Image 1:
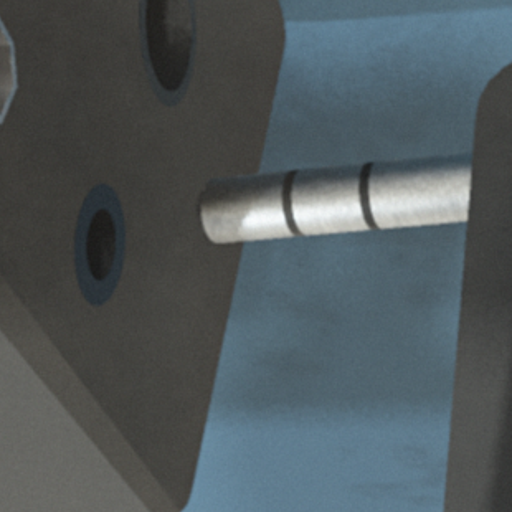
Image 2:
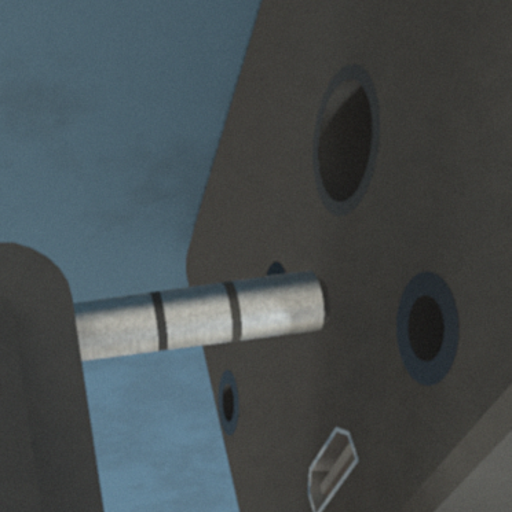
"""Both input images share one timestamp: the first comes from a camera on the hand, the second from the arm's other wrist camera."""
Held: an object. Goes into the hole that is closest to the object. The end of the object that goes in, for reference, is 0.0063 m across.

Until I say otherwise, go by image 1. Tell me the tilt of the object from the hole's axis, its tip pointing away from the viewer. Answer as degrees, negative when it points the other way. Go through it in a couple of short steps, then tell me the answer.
If it were straight, the object would be seen about 73° from end-on
It's seen about 63° from end-on
Its tail end leans 73 - 63 = 10° toward the viewer, so its tip points away from the viewer
=> 10

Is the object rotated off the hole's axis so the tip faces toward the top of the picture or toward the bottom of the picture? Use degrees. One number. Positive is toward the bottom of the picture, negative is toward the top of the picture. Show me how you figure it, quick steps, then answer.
Tip at (207, 211)
20 mm back along its center line: (405, 192)
If it were straight, that would be at (413, 211)
The difference has a component of 17.9 px toward the top of the picture
At about 10.47 px/mm, that's 17.9 / 10.47 = 1.7 mm
Its tail end leans asin(1.7 / 20) = 5° that way, so its tip points toward the bottom of the picture
=> 5

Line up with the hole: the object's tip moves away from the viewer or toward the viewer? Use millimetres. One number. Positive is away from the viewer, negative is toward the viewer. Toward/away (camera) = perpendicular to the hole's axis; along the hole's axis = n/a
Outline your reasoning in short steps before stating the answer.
Image 1: tip at (207, 211), hole at (101, 244)
Image 2: tip at (323, 298), hole at (425, 328)
Let g be the gap along the axis, d the offset away from image 1's camera, and s the offset downward in image 1
s ≈ -3.2 mm
In image 1 it looks 9.5 mm out along the axis: 0.92 g + 0.38 d + 0.01 s = 9.5
In image 2 it looks -3.1 mm across the axis (down is positive): -0.95 d + 0.31 s = -3.1
Solving: g = 9.4 mm, d = 2.2 mm
=> -2.2

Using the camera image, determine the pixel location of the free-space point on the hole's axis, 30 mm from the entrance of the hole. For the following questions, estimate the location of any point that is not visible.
(417, 244)

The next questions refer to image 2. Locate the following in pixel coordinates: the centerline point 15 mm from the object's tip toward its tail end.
(177, 318)

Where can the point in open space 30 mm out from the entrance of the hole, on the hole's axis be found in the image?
(129, 328)

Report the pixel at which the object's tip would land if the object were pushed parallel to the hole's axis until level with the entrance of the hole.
(413, 298)

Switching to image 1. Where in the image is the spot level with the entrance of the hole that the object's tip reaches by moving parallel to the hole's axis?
(111, 211)

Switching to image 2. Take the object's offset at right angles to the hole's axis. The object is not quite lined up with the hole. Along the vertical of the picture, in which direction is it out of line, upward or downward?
Upward

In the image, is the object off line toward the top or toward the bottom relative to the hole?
Toward the top
